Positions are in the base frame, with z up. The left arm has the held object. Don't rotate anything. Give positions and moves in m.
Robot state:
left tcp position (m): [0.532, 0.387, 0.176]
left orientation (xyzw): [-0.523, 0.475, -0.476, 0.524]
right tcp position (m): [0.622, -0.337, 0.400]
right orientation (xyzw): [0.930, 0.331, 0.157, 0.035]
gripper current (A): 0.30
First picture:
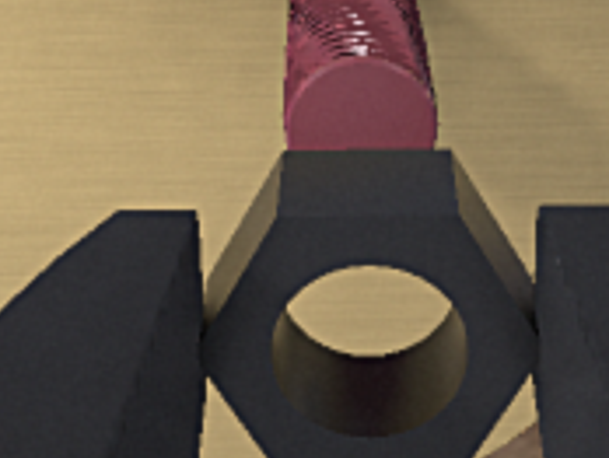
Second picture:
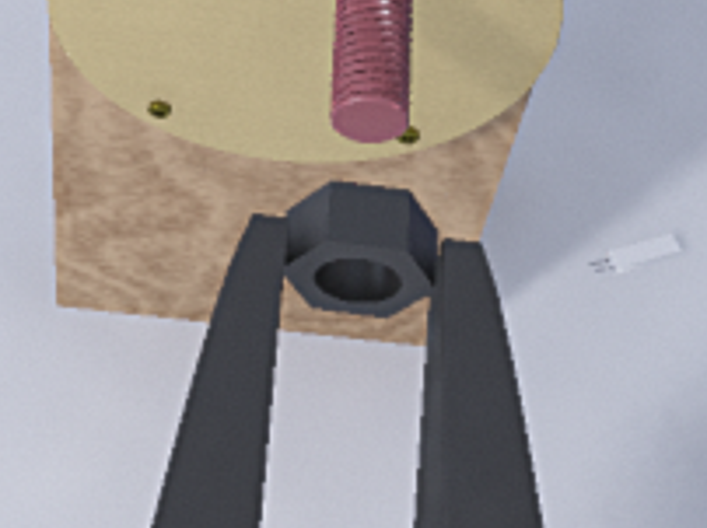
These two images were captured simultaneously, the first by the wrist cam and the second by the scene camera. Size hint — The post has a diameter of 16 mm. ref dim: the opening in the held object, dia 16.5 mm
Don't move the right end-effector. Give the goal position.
[0.622, -0.337, 0.400]
